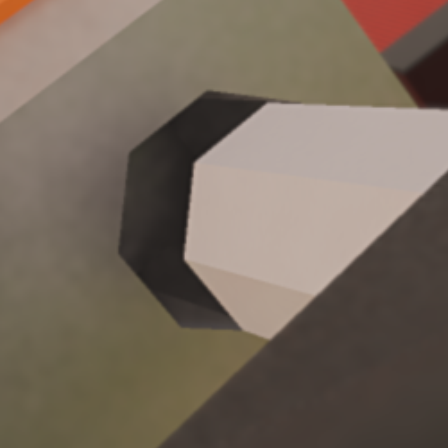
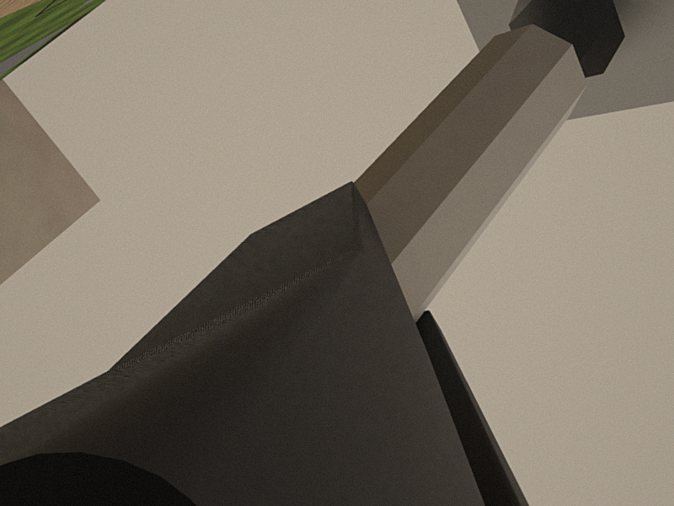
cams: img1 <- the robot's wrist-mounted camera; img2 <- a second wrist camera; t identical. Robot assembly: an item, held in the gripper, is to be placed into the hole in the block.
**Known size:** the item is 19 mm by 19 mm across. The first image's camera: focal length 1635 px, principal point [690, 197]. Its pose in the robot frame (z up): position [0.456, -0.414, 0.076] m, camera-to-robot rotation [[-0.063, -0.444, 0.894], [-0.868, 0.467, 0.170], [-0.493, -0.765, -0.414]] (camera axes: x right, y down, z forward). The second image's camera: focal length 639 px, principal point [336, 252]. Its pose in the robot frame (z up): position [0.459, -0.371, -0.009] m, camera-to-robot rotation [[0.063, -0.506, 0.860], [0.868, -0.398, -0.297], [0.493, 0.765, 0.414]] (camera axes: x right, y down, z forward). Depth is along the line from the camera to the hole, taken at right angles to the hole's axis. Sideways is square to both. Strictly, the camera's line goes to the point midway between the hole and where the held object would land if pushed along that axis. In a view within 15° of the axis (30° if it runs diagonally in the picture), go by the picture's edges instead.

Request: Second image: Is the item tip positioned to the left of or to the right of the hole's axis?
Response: right
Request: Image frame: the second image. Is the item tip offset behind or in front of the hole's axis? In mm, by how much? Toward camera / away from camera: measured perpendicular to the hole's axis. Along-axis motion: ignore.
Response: 0.2 mm behind
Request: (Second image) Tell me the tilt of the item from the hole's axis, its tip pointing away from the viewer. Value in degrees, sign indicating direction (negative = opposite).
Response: -0.1
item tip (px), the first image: [300, 220]
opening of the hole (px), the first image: [241, 213]
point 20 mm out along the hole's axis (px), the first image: [328, 230]
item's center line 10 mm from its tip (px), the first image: [348, 229]
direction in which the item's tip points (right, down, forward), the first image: [-0.58, -0.06, 0.81]
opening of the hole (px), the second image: [563, 30]
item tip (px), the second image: [532, 76]
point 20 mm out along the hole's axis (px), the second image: [519, 81]
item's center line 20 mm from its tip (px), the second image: [482, 135]
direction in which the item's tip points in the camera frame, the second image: [0.58, -0.65, 0.50]
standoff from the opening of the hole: 16.4 mm
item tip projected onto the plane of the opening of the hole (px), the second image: [567, 34]
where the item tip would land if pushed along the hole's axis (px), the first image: [231, 207]
